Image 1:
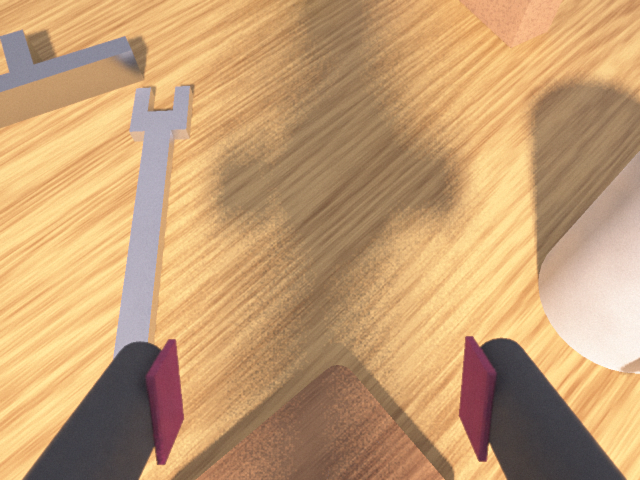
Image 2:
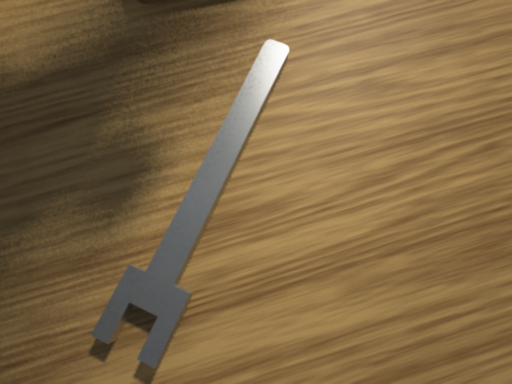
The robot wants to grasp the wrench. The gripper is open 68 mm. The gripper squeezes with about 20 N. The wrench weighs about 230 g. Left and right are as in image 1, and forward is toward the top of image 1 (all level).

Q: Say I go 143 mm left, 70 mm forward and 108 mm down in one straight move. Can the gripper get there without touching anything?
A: No.
